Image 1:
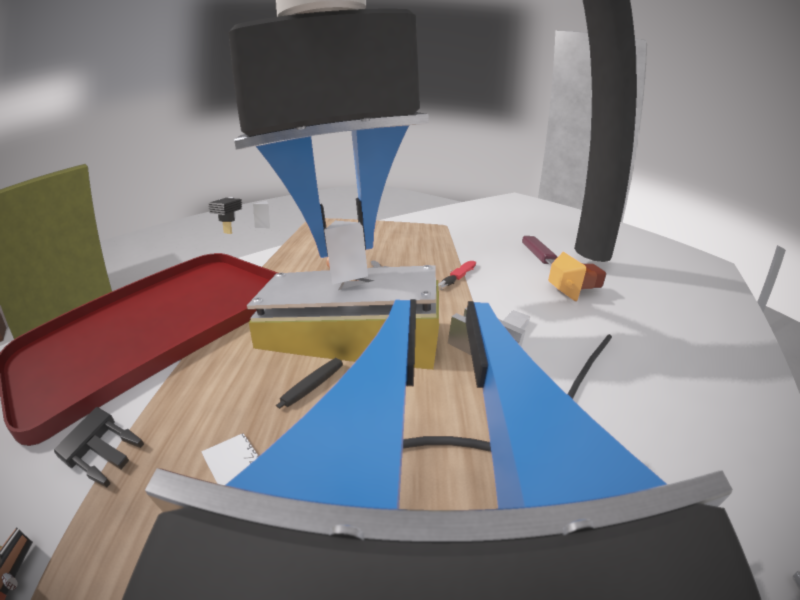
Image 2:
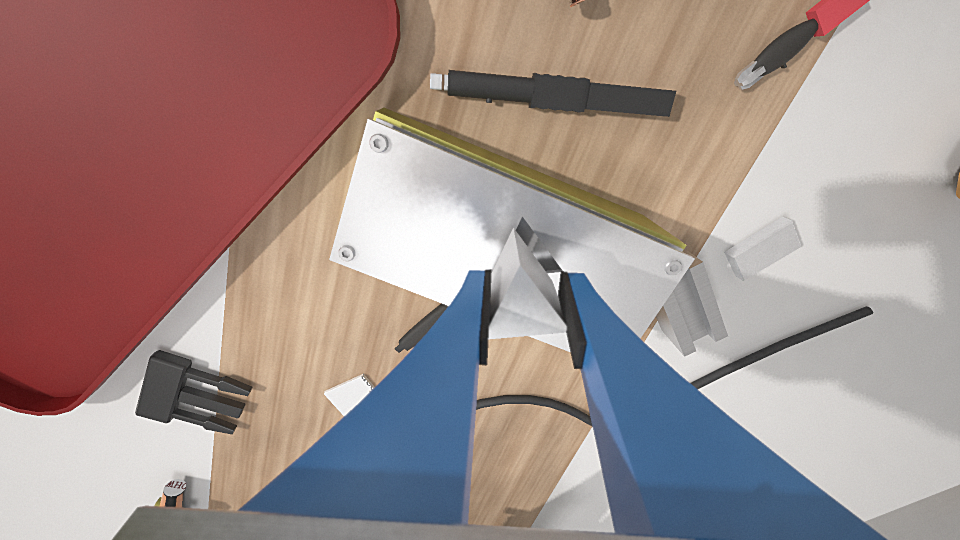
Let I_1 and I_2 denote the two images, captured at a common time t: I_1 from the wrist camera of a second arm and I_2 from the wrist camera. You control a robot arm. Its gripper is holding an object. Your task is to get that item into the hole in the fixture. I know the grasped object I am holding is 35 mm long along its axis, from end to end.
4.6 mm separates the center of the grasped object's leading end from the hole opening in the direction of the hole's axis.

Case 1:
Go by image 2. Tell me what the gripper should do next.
Shift the object 3.6 mm right and 1.1 mm toward the camera. Then guide it straight in.
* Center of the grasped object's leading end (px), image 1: (347, 277)
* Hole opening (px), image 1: (353, 281)
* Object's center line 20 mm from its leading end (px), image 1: (343, 247)
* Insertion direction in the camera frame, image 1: [0.08, 0.89, 0.45]
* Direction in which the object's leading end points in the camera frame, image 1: [0.07, 0.90, 0.42]
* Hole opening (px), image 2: (526, 256)
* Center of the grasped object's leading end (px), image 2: (516, 265)
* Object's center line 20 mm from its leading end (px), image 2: (520, 289)
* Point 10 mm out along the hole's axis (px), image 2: (527, 267)
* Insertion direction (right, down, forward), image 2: [0.05, -0.39, 0.92]
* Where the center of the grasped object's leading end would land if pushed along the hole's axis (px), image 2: (516, 260)
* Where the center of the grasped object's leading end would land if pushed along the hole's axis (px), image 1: (348, 283)
